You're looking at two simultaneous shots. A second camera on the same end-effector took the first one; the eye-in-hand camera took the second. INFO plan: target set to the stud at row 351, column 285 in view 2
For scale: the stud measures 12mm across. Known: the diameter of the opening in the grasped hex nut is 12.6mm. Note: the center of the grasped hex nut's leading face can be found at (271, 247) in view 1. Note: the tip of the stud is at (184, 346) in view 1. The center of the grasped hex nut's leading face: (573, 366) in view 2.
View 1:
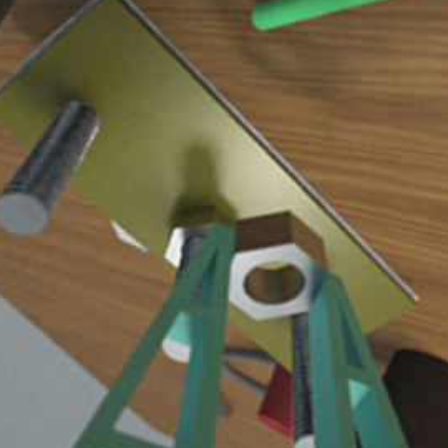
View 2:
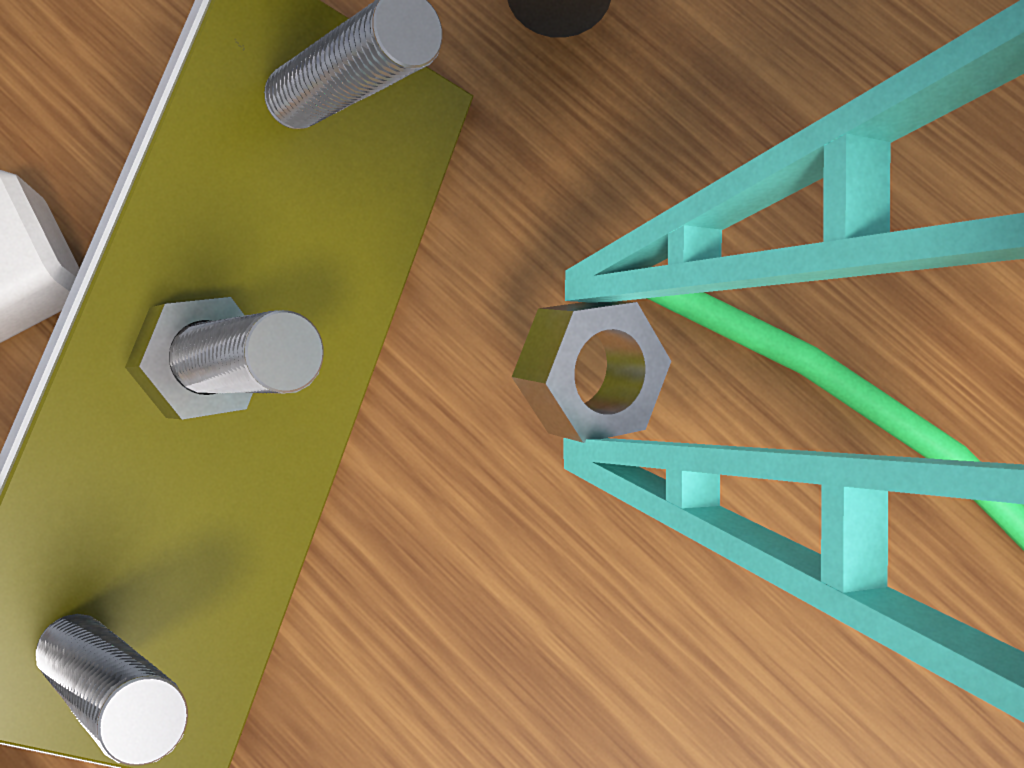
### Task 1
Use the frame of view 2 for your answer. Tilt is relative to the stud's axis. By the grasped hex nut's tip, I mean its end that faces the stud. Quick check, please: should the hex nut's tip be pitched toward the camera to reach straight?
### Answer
Yes
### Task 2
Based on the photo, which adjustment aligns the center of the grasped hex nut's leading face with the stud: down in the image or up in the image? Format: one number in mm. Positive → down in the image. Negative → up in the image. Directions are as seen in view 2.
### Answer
-4.0
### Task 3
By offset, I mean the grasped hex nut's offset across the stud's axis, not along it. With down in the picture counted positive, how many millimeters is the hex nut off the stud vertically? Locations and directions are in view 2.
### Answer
4.0 mm
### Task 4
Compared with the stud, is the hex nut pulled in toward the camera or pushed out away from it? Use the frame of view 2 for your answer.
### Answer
Pushed out
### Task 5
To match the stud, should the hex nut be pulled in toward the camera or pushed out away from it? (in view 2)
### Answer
Pulled in
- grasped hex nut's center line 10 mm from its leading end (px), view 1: (274, 282)
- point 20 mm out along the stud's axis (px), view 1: (172, 415)
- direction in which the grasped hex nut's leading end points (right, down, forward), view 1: [-0.07, -0.55, 0.83]
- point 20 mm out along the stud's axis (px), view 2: (343, 347)
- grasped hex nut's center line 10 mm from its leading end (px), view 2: (609, 371)
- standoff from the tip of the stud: 8.0 mm
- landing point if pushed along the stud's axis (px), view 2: (544, 366)
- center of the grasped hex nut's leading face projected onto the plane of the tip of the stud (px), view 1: (272, 224)
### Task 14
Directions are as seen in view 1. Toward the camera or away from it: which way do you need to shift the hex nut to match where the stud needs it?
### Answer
Away
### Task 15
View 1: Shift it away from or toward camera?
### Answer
Away
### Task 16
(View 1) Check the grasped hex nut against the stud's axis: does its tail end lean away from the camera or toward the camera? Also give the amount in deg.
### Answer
5 degrees away
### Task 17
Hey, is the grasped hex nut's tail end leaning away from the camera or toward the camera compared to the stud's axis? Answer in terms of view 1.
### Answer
away
